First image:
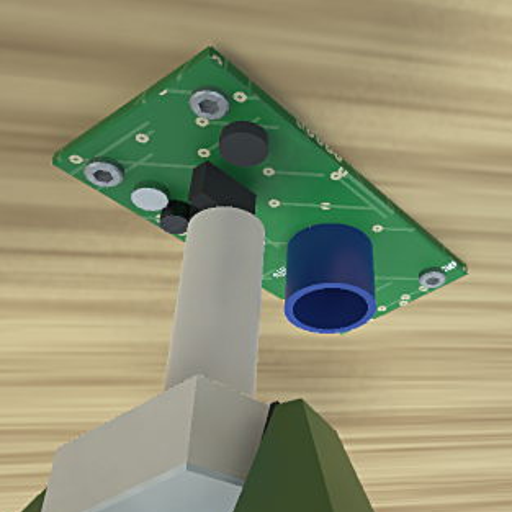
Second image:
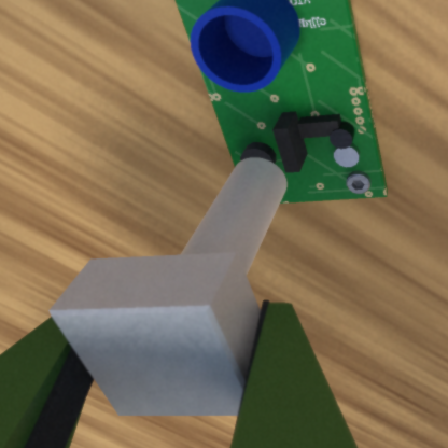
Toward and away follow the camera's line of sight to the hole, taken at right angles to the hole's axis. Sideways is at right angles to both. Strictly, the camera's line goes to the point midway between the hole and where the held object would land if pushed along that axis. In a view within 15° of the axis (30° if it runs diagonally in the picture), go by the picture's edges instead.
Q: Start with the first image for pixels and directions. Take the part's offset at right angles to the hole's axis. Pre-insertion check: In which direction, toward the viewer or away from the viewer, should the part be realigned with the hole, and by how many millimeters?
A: Away from the viewer, 21 mm

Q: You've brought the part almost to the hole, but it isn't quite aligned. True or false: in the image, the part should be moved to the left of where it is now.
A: False
